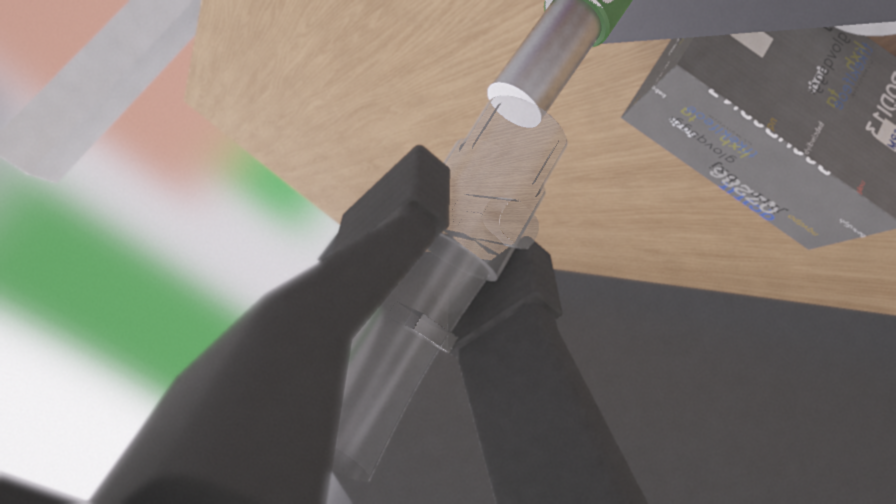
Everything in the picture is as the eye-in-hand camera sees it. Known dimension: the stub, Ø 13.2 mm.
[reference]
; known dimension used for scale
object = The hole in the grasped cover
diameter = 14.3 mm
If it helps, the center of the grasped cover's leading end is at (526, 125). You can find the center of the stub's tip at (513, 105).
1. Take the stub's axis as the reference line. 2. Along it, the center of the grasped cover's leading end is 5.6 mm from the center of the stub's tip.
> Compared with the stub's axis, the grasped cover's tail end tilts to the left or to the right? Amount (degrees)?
3° right
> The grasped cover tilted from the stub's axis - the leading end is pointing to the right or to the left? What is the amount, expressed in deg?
3° left
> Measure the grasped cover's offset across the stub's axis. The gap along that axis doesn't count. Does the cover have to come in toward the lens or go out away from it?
out
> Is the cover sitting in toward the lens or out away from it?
in
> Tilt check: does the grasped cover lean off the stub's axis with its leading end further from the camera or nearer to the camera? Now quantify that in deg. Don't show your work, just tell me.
1° nearer
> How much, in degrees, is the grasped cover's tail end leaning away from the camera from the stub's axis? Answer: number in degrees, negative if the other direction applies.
+1
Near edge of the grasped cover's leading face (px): (541, 107)
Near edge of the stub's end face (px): (523, 91)
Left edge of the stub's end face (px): (488, 87)
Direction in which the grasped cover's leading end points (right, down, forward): [0.51, -0.84, 0.21]
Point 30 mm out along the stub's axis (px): (435, 216)
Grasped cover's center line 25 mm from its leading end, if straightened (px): (458, 224)
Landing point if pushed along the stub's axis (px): (541, 105)
